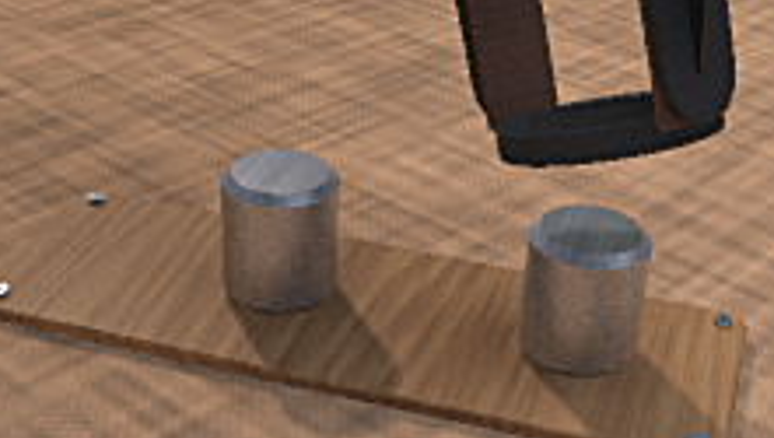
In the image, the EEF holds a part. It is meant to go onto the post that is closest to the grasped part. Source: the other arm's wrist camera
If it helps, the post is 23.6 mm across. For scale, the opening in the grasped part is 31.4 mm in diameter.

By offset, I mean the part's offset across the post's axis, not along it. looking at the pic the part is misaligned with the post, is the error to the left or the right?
to the right
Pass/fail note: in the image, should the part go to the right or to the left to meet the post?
To the left
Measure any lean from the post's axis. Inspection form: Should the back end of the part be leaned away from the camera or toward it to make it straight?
The back end should be leaned 14° toward the camera.
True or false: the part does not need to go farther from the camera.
False
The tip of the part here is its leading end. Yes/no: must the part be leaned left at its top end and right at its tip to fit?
no
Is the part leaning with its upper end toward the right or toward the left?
Its upper end is leaning toward the left.
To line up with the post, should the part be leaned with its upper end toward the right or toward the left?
Its upper end should be leaned toward the right.
